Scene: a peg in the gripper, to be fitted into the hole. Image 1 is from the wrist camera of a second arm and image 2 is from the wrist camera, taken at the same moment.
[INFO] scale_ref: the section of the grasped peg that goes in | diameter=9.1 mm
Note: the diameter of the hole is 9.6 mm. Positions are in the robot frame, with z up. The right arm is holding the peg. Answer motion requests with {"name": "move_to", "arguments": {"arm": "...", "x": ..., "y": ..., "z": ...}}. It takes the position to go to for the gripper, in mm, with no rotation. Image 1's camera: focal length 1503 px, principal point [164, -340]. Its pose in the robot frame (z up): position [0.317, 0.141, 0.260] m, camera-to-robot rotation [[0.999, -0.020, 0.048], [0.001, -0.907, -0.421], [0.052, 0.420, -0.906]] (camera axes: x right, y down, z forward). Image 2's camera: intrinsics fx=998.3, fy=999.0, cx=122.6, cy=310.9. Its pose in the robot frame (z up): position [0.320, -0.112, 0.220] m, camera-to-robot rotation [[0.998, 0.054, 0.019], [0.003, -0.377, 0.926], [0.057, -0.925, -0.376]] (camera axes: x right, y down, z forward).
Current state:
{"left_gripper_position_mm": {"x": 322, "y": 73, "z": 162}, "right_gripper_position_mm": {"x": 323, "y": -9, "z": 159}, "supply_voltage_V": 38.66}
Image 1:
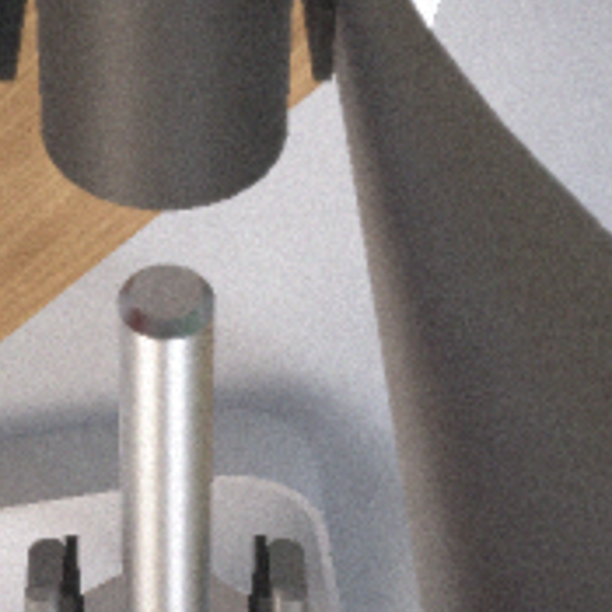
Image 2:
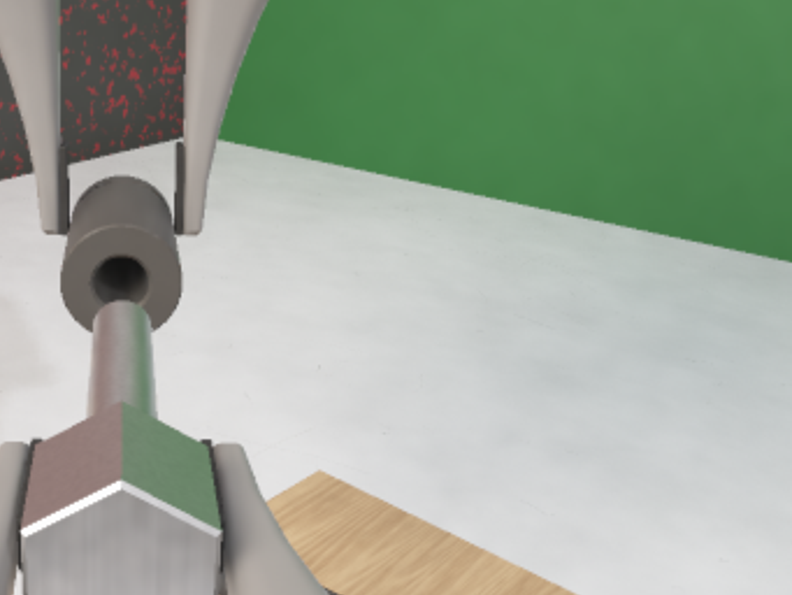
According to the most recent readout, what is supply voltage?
38.66 V
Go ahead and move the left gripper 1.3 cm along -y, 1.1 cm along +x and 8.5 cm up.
{"name": "move_to", "arguments": {"arm": "left", "x": 333, "y": 60, "z": 247}}
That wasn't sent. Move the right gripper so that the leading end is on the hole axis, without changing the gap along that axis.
{"name": "move_to", "arguments": {"arm": "right", "x": 323, "y": -9, "z": 159}}
